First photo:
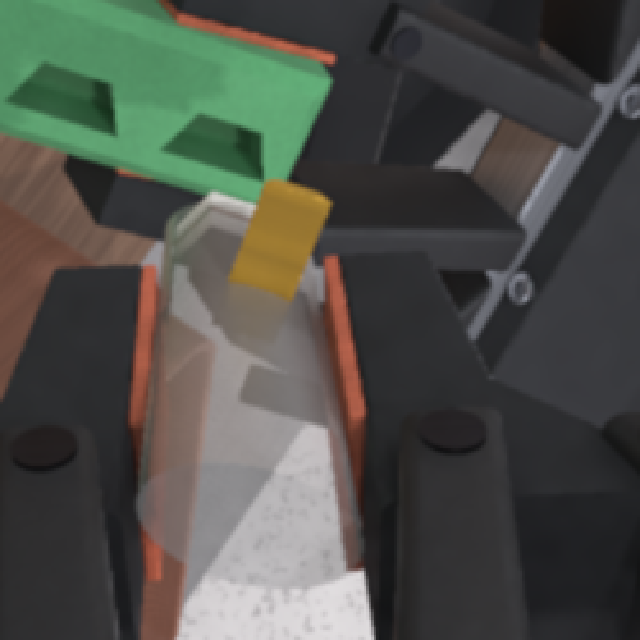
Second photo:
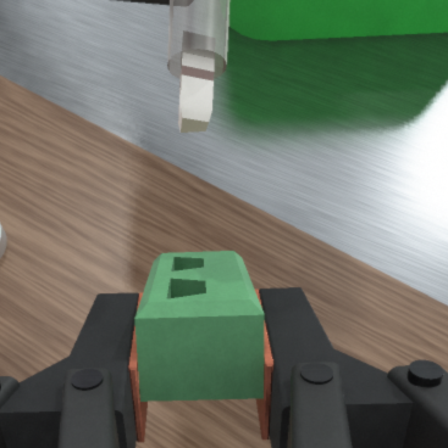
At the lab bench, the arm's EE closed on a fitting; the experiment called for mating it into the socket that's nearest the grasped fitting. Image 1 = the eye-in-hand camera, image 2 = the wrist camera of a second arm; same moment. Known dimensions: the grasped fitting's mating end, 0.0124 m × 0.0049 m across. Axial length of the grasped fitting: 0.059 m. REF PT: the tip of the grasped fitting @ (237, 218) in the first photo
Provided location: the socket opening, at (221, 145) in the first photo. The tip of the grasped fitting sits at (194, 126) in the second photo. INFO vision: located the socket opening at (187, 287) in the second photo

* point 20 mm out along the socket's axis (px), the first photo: (249, 218)
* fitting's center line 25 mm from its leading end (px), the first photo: (242, 313)
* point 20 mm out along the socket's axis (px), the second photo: (182, 163)
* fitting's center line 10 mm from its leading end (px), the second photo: (197, 59)
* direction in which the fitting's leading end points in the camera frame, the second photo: [-0.04, 0.99, 0.15]
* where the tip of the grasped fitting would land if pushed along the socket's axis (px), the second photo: (198, 282)
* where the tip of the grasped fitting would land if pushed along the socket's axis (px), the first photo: (203, 123)
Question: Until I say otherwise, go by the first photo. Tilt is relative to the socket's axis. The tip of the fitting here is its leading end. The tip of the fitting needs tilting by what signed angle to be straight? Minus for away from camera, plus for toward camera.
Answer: +11°
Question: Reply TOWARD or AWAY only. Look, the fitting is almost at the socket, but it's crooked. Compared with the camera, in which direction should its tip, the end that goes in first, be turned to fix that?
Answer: TOWARD
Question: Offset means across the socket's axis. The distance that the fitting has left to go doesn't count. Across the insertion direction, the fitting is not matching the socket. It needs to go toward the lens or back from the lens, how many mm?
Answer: Back from the lens, 3.7 mm.
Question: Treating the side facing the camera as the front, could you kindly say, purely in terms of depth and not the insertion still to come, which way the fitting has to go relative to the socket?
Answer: Toward the back
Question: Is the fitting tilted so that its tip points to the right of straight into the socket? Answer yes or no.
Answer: yes
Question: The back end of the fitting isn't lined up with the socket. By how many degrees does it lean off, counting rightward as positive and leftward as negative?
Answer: -6°
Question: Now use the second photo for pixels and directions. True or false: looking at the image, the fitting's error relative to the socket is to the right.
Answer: True
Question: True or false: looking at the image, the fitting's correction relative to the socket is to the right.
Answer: False
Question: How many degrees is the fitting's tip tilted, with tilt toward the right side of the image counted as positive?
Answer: -4°
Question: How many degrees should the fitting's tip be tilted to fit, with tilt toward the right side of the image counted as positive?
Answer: 4°
